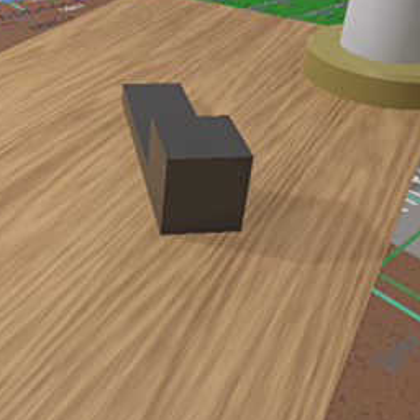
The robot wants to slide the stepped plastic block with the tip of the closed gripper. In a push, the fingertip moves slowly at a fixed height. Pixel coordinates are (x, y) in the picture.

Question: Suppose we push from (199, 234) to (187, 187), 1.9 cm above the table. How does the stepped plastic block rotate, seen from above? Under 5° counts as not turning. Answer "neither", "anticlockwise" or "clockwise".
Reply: neither
